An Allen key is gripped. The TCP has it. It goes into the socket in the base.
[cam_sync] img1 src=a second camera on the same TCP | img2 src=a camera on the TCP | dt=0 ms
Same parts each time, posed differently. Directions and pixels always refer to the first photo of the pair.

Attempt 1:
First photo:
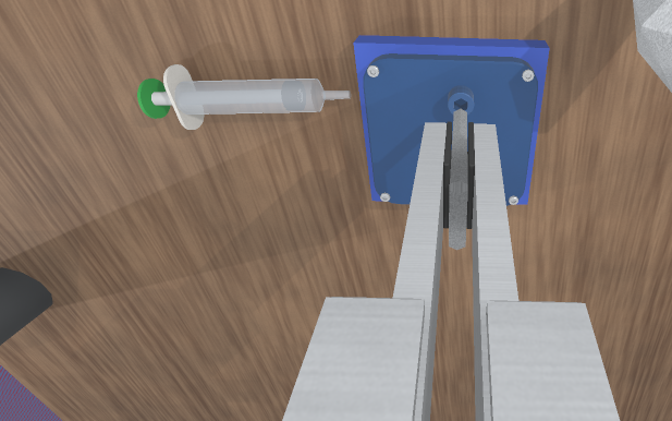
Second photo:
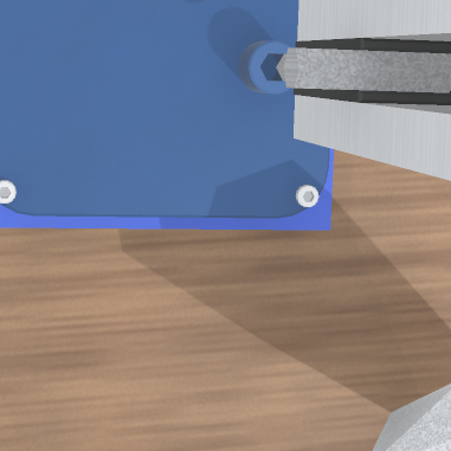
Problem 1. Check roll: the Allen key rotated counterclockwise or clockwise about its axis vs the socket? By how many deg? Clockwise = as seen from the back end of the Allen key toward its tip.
0°
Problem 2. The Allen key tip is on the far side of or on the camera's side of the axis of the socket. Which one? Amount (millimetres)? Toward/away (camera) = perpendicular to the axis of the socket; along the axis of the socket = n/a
0.0 mm
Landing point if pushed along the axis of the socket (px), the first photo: (460, 105)

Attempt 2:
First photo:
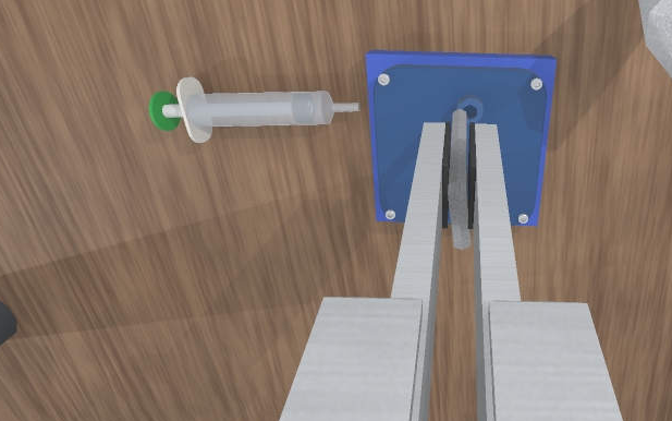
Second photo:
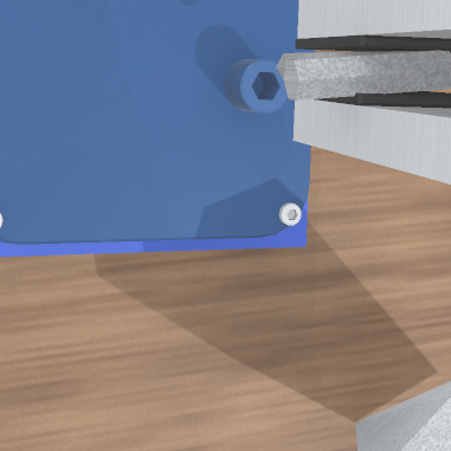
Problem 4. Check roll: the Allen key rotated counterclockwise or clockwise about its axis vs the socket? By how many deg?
6° counterclockwise
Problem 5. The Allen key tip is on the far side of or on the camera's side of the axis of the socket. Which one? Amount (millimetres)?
1.0 mm to the camera's side
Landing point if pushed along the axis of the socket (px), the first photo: (460, 109)

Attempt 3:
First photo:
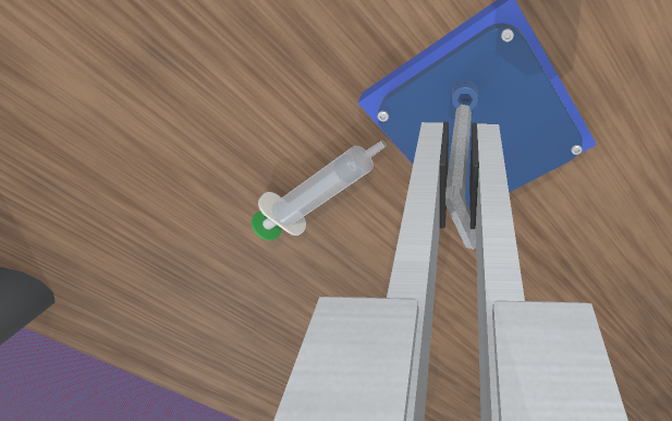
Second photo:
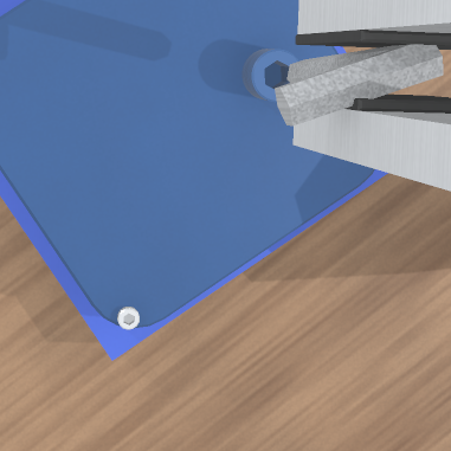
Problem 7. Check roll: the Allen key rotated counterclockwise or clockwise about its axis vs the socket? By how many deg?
15° clockwise
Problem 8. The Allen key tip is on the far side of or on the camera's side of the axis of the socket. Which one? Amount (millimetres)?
1.2 mm to the camera's side
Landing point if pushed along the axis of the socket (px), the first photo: (463, 97)
